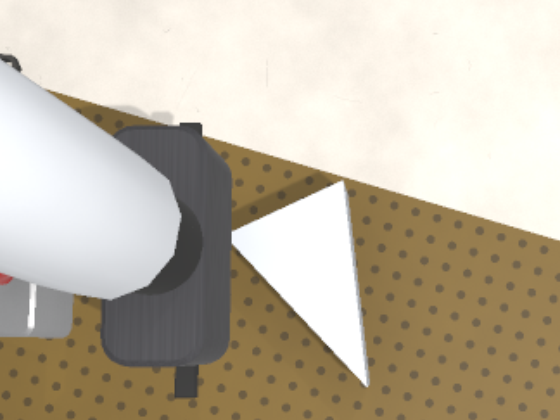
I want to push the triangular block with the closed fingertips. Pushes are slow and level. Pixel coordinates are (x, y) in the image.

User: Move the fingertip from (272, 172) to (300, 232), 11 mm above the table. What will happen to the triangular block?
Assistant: It slides along with almost no turn.
